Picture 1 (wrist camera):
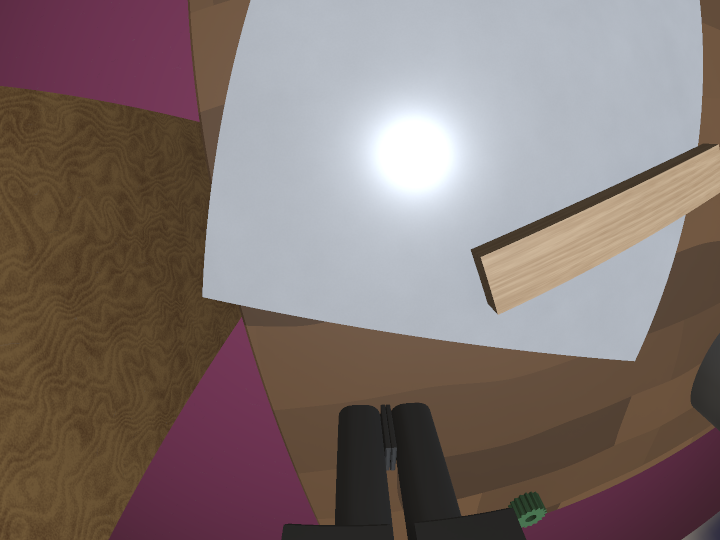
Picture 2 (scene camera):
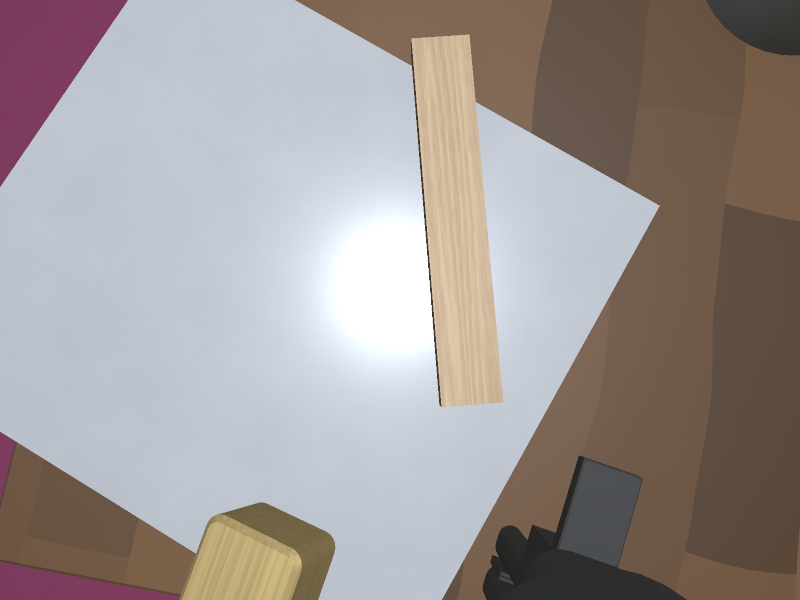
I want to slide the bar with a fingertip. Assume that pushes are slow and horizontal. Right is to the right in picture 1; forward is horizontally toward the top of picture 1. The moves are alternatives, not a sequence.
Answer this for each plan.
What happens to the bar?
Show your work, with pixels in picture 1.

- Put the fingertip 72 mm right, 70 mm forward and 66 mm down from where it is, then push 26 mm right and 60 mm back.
Center of mass: [630, 211]
Path: [522, 192] to [550, 304]
Looking along the push, its line passes 70 mm right of the center of mass.
Pushing on the right turns it counterclockwise.
Answer: It slides, and turns counterclockwise by about 25° (seen from above).

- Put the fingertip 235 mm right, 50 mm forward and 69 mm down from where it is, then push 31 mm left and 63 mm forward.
Center of mass: [630, 211]
Path: [698, 241] to [684, 145]
Looking along the push, its line passes 69 mm right of the center of mass.
Pushing on the right turns it counterclockwise.
Answer: It slides, and turns counterclockwise by about 25° (seen from above).

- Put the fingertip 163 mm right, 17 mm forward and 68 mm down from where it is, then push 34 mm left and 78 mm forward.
Center of mass: [630, 211]
Path: [630, 288] to [608, 155]
Looking along the push, its line passes 8 mm left of the center of mass.
Pushing on the left turns it clockwise.
Answer: It slides, and turns clockwise by about 25° (seen from above).

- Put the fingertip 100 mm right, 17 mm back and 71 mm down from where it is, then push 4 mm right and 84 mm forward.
Center of mass: [630, 211]
Path: [539, 345] to [567, 202]
Looking along the push, its line passes 47 mm left of the center of mass.
Pushing on the left turns it clockwise.
Answer: It slides, and turns clockwise by about 20° (seen from above).

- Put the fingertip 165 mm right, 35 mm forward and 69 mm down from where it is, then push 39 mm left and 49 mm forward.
Center of mass: [630, 211]
Path: [638, 261] to [603, 175]
Looking along the push, its line passes 7 mm left of the center of mass.
Pushing on the left turns it clockwise.
Answer: It slides, and turns clockwise by about 25° (seen from above).

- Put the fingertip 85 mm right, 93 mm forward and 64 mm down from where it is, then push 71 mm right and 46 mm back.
Center of mass: [630, 211]
Path: [547, 148] to [635, 242]
Looking along the push, its line passes 12 mm right of the center of mass.
Pushing on the right turns it counterclockwise.
Answer: It slides, and turns counterclockwise by about 15° (seen from above).
